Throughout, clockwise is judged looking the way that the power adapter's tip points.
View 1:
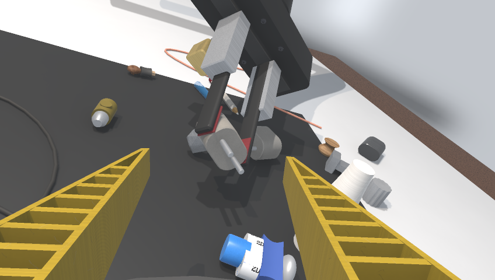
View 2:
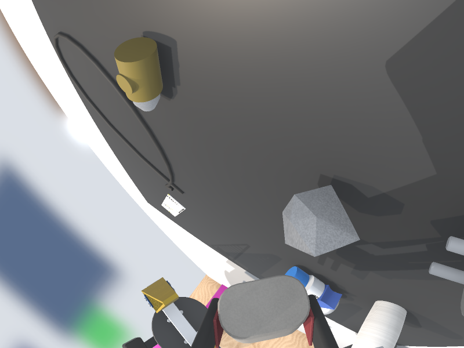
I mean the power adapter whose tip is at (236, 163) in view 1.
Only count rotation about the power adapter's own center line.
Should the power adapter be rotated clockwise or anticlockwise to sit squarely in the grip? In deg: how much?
Clockwise, 11 deg
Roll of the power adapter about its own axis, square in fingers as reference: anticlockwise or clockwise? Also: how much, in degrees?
Anticlockwise, 11 deg
